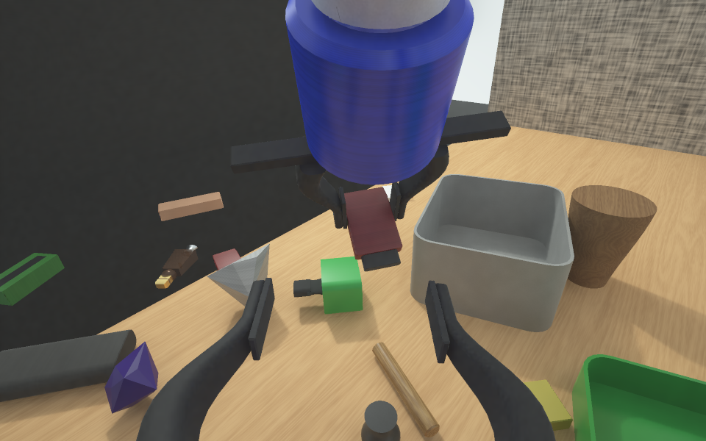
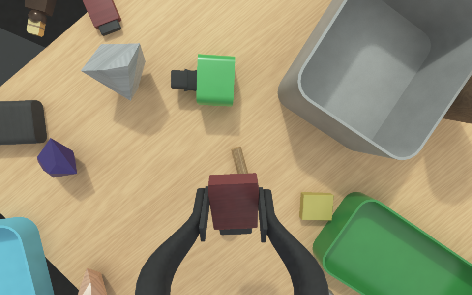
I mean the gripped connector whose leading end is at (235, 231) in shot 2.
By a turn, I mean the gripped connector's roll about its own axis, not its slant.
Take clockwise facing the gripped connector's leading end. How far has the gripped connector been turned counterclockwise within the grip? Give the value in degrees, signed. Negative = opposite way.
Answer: -2
